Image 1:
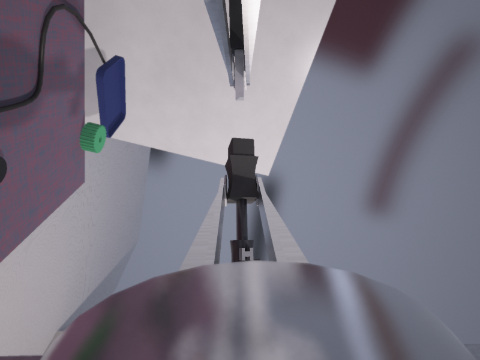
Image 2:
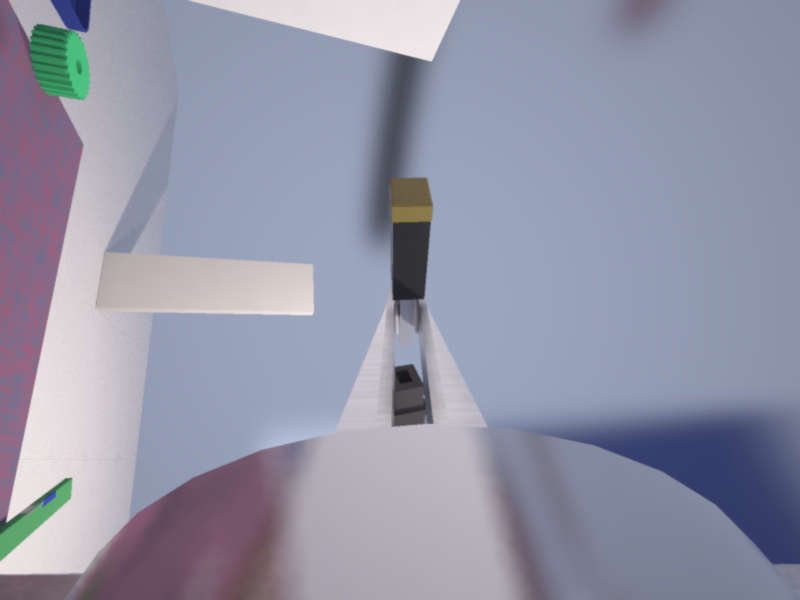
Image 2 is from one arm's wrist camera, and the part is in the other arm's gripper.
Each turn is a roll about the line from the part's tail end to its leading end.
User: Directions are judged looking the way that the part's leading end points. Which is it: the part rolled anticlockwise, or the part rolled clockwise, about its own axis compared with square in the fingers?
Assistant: Clockwise
